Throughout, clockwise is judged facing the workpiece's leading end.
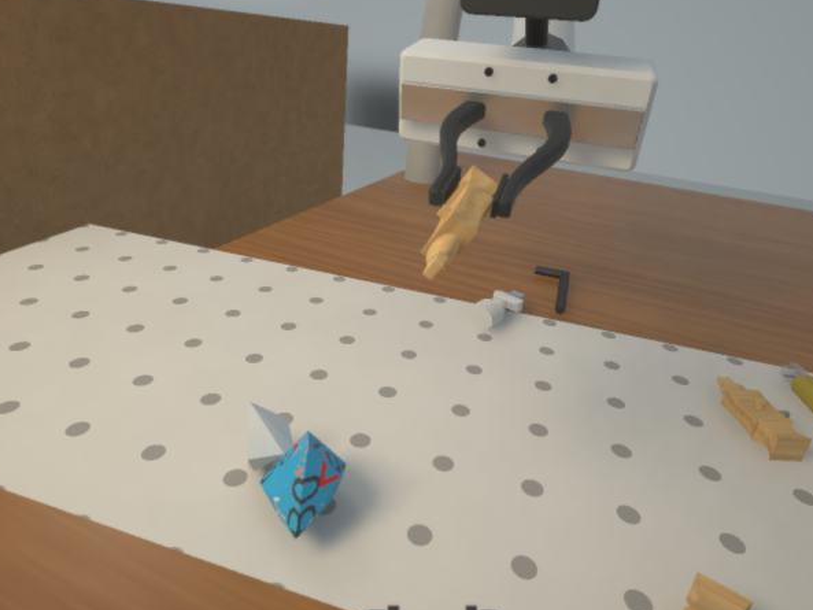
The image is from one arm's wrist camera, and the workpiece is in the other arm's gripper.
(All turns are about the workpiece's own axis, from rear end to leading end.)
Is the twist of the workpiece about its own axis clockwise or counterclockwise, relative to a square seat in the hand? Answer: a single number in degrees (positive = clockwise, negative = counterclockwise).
31
